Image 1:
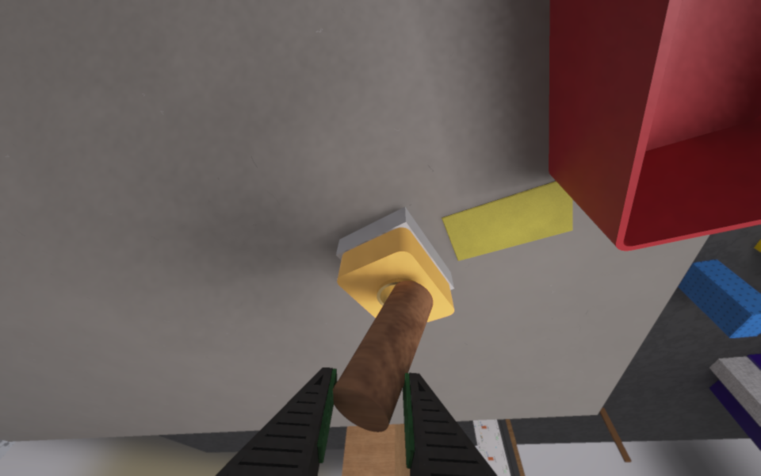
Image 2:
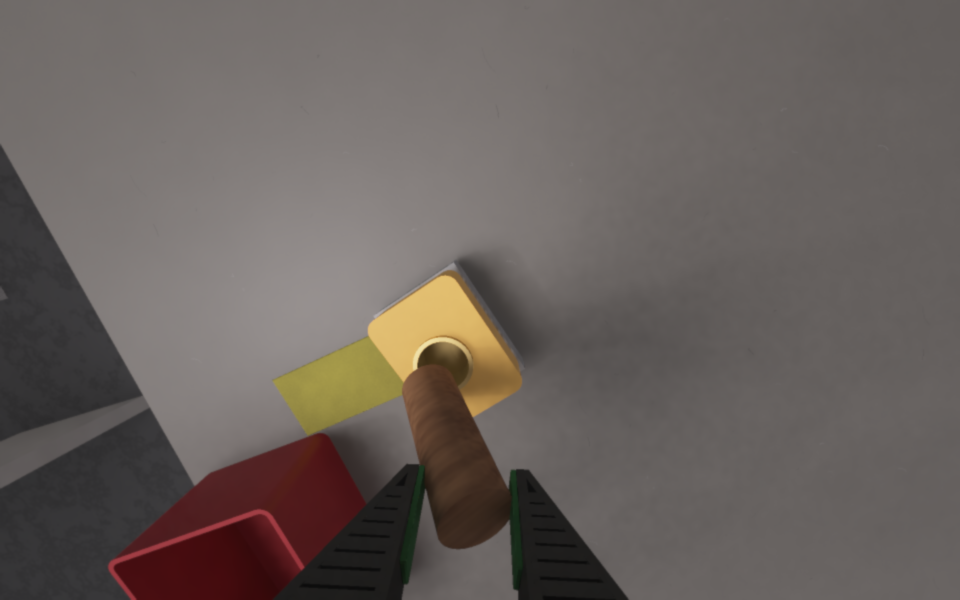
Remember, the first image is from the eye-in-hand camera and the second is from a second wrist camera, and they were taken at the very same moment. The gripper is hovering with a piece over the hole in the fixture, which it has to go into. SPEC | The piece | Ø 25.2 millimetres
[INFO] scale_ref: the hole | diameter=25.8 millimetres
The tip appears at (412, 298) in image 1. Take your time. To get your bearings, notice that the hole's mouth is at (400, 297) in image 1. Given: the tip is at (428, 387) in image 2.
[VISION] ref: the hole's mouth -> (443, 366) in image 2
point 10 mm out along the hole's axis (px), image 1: (400, 310)
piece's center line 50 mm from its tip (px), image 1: (378, 369)
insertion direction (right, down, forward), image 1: [0.04, -0.65, 0.76]
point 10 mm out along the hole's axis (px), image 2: (440, 374)
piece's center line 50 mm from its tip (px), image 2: (459, 470)
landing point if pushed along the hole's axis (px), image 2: (430, 381)
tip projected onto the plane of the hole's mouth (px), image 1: (411, 289)
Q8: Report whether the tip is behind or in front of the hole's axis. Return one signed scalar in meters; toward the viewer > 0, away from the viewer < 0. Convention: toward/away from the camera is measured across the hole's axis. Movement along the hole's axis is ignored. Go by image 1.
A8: 0.0073
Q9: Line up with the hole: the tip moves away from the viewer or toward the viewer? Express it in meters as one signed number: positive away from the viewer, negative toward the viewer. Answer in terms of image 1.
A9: 0.0073
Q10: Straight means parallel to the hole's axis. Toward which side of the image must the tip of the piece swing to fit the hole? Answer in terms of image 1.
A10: Left
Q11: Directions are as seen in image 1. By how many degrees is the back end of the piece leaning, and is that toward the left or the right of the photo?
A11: 20°, toward the left.
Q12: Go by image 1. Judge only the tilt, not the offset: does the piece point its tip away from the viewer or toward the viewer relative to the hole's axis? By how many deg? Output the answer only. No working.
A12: away, 13°
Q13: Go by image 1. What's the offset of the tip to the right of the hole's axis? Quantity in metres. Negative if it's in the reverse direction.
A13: 0.0072
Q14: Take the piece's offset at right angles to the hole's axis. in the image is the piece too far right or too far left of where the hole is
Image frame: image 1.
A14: too far right
